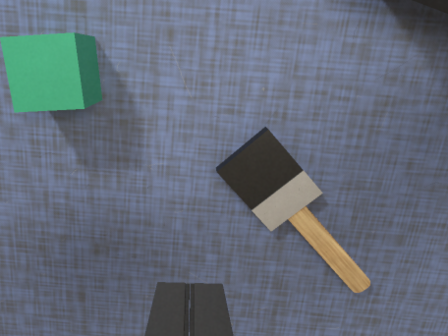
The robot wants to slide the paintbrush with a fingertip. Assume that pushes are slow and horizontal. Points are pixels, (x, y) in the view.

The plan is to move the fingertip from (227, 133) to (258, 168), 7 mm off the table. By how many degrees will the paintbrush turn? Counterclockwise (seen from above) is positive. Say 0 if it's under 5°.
0
